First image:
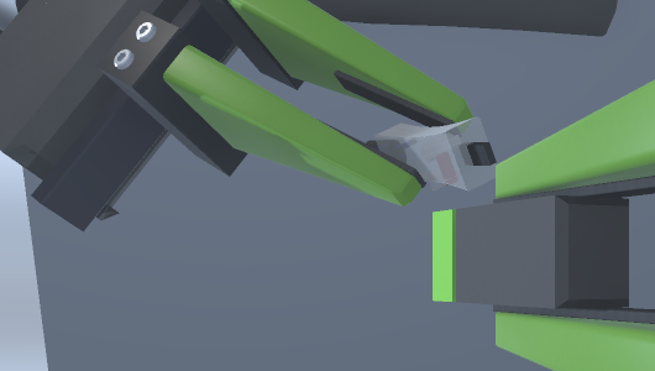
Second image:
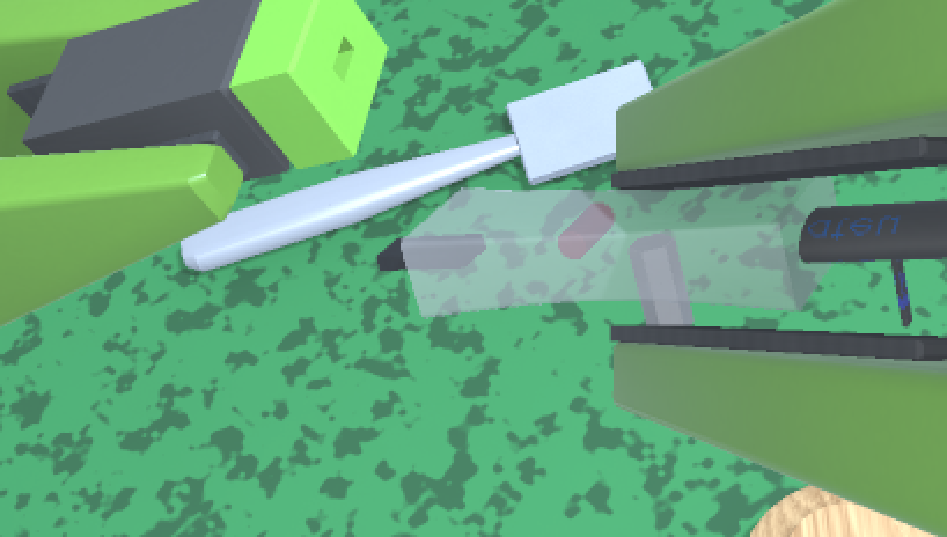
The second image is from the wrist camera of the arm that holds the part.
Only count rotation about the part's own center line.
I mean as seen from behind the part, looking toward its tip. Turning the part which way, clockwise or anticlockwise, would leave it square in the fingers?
clockwise

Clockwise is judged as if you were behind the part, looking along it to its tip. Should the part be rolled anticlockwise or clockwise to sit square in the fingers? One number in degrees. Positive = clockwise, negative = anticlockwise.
+27

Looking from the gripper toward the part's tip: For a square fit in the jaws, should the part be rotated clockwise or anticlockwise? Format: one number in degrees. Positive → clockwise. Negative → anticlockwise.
+27

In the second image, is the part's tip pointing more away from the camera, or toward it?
away
